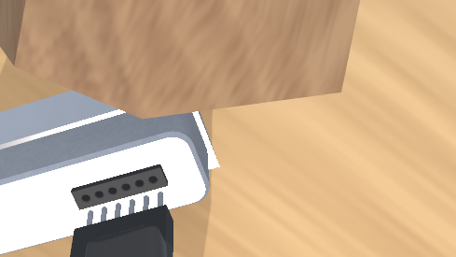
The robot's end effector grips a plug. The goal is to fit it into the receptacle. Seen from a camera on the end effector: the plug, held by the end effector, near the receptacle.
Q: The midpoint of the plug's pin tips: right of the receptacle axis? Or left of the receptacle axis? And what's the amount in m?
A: 0.001 m right
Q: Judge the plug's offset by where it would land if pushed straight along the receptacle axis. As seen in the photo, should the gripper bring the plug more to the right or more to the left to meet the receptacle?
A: It should bring it more to the left.
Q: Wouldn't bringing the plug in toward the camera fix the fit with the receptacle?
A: No
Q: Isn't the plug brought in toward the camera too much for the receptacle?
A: Yes
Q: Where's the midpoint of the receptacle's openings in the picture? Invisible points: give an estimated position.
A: (119, 189)
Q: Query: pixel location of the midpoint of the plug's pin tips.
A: (125, 203)
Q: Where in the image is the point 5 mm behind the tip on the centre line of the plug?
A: (123, 221)
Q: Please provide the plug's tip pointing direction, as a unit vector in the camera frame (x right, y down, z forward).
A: [0.07, -0.48, 0.88]
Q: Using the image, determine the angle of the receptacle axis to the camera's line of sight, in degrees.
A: 37
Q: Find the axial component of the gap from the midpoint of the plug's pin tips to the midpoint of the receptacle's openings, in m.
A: 0.006
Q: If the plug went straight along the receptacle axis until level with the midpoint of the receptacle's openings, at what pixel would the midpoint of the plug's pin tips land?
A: (126, 183)
